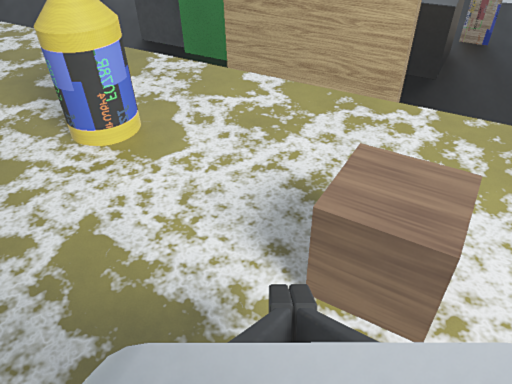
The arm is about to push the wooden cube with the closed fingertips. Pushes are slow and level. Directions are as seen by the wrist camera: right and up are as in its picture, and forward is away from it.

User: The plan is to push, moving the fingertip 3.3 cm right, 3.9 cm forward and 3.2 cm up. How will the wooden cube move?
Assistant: It slides, and turns clockwise by about 15° (seen from above).

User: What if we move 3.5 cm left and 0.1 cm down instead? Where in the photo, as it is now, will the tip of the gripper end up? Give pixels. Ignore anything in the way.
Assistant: (200, 318)

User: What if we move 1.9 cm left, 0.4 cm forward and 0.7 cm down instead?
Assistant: (240, 330)

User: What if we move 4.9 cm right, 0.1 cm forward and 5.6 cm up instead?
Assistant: (409, 176)

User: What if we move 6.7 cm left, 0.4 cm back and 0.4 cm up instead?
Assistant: (116, 309)
